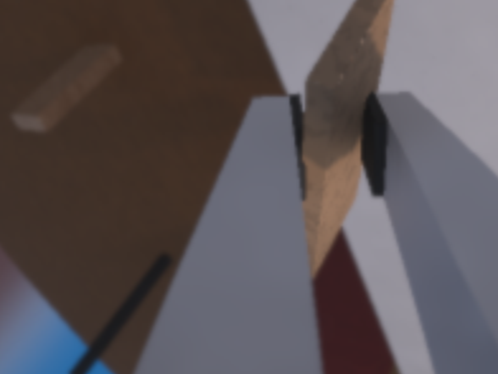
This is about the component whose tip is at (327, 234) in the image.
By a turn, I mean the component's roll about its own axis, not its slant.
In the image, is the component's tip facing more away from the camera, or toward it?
away
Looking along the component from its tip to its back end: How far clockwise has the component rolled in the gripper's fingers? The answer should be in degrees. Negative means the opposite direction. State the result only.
-30
